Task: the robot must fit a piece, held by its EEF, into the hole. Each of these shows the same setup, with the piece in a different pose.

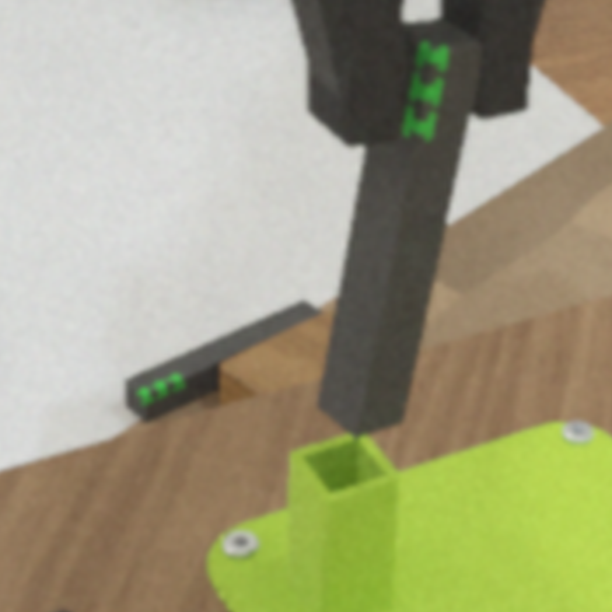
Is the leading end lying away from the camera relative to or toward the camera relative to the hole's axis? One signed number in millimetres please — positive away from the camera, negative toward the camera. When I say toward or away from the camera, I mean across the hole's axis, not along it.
-3

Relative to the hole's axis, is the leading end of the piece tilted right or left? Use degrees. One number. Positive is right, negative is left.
-8
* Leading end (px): x=359, y=418
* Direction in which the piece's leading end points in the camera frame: [-0.23, 0.83, 0.51]

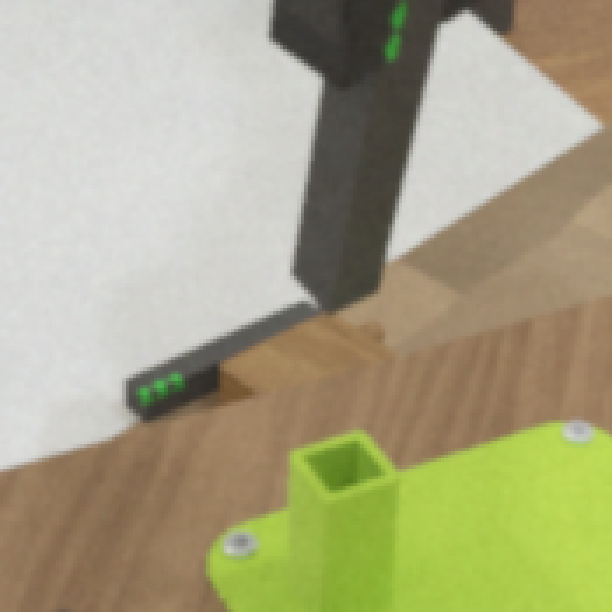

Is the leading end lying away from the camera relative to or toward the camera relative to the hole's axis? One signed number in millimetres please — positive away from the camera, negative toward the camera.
4

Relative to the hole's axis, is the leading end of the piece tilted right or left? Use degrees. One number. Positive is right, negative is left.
-6
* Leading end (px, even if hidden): x=333, y=286
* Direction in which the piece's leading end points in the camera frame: [-0.23, 0.61, 0.75]

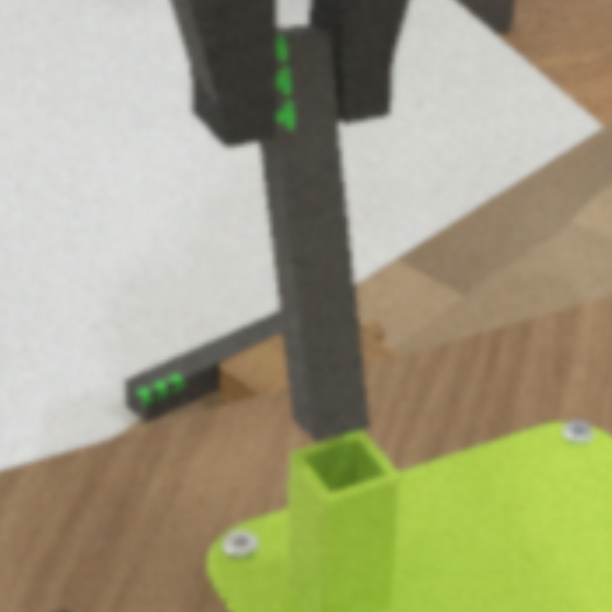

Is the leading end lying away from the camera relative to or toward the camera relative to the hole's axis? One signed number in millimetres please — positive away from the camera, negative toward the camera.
3

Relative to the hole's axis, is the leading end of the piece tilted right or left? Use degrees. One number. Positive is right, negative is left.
7
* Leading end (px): x=331, y=427
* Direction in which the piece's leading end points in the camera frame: [0.05, 0.93, 0.37]

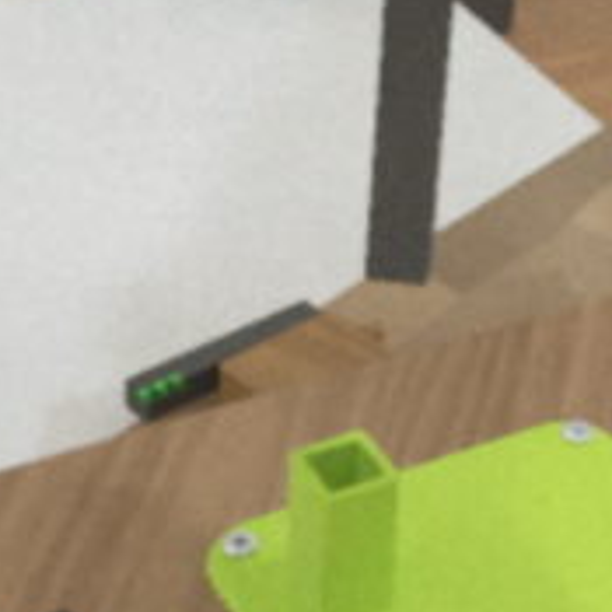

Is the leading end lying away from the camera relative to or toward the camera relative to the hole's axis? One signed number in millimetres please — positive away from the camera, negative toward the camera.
7

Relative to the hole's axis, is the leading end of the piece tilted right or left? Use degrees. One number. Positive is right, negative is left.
-2
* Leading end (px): x=398, y=275
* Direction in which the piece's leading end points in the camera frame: [-0.11, 0.93, 0.36]

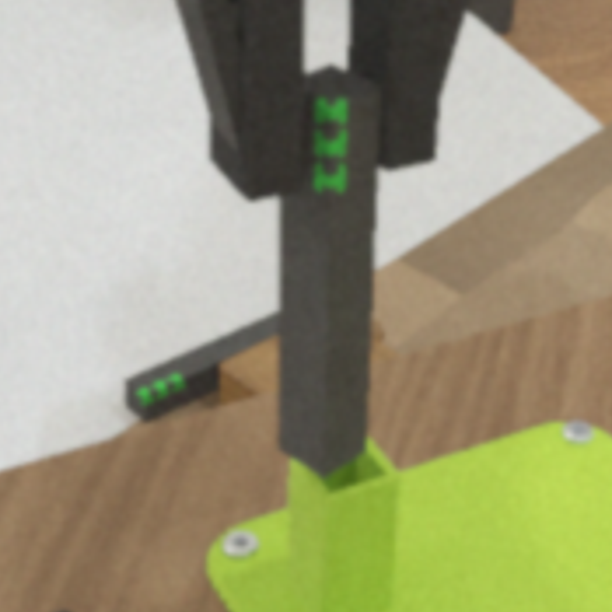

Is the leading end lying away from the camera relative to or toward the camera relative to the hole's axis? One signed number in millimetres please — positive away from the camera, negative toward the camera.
-4

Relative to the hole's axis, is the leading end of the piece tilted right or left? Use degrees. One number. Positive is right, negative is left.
0
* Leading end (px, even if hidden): x=322, y=453
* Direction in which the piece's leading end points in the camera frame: [-0.10, 0.80, 0.59]

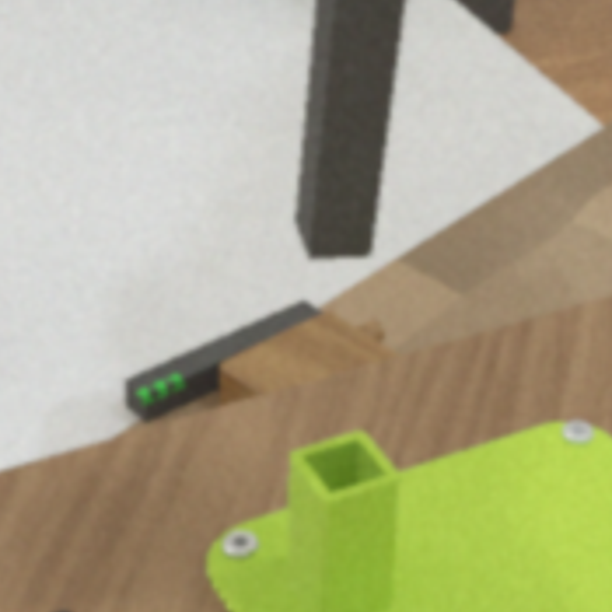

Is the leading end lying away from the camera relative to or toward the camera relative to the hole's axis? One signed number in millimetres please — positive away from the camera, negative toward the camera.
4

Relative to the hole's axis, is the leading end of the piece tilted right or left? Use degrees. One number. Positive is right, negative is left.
-4
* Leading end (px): x=332, y=242
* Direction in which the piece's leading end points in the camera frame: [-0.18, 0.76, 0.63]

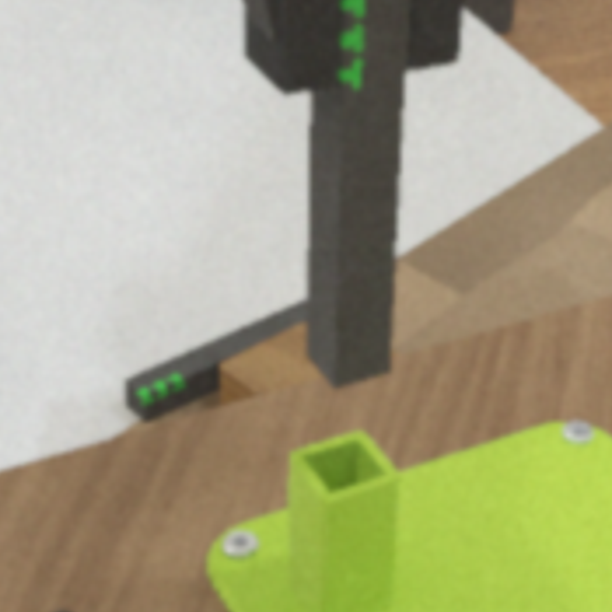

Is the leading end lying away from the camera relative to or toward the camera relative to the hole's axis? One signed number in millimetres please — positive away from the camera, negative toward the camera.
0

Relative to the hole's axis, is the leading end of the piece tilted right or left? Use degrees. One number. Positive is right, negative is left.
0
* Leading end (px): x=347, y=367
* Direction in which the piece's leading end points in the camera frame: [-0.10, 0.80, 0.59]

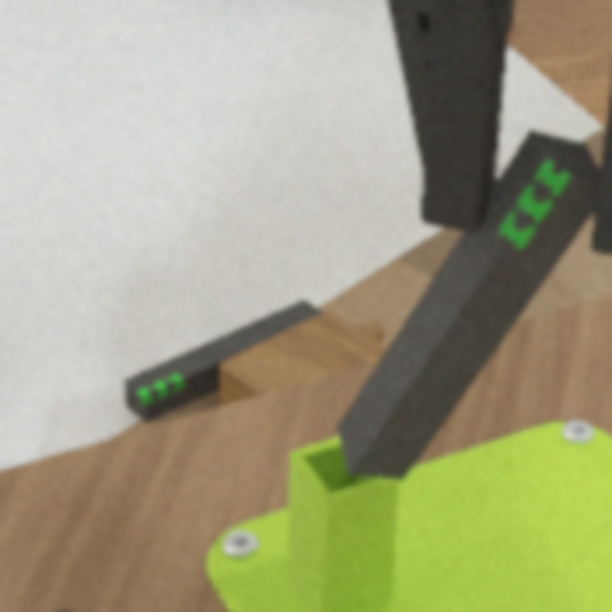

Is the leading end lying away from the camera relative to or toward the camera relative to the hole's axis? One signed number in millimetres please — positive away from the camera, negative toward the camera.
-4

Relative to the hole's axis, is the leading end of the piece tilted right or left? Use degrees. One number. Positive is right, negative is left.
-23
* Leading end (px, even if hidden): x=368, y=456
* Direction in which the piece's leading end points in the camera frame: [-0.50, 0.66, 0.56]
